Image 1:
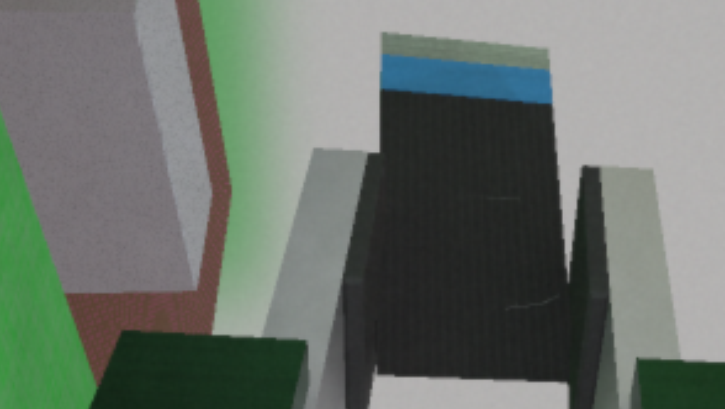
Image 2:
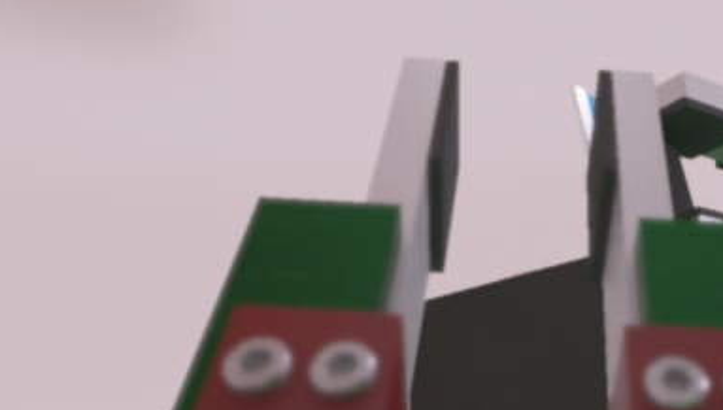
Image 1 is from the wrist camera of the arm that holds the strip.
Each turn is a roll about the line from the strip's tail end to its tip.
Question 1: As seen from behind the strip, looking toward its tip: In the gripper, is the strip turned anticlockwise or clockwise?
Clockwise
